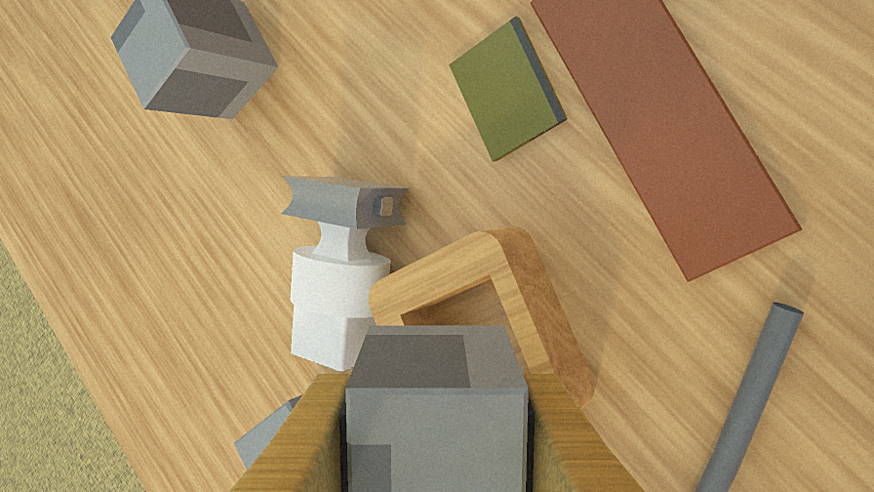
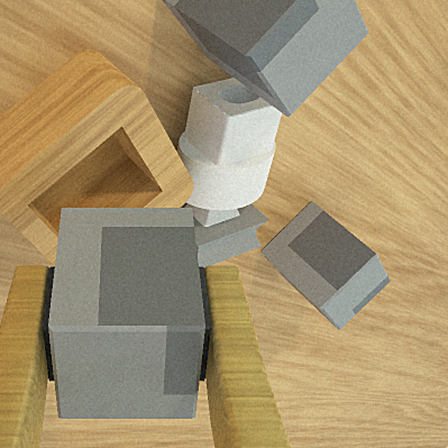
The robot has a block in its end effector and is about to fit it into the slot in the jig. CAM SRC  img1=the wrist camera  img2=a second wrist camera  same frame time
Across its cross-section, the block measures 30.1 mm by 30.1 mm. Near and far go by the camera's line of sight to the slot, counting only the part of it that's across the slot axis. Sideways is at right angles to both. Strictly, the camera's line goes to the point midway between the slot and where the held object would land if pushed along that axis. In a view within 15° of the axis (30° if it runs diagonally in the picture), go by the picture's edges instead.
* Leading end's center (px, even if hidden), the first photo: (436, 388)
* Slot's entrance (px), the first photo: (464, 350)
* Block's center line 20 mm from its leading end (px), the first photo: (436, 428)
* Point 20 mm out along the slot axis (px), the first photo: (423, 369)
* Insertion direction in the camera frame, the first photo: [0.53, -0.08, 0.85]
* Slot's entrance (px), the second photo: (99, 197)
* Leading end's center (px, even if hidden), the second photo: (126, 253)
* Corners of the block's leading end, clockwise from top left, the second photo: (65, 208), (188, 208), (181, 294), (71, 294)
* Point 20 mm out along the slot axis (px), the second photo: (139, 242)
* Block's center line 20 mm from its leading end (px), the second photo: (126, 314)
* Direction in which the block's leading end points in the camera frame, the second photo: [0.00, -0.65, 0.76]
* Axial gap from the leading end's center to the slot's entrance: 24 mm
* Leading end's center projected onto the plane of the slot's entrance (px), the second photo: (79, 198)
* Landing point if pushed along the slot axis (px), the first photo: (484, 362)

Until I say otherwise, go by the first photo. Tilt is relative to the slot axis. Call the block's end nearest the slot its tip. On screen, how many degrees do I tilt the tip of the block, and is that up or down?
19°, down

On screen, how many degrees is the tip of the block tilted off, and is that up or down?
19°, up

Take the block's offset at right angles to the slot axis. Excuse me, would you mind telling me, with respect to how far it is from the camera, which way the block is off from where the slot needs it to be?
Too near the camera

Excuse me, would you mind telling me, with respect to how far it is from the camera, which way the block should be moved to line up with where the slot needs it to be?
Farther from the camera

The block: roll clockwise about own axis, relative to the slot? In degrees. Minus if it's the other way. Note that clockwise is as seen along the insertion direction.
27

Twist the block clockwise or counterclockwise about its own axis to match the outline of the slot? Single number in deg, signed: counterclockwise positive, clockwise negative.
27

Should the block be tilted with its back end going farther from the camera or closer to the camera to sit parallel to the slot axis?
Farther

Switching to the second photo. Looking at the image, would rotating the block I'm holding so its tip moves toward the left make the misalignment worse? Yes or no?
No

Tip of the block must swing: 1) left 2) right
1
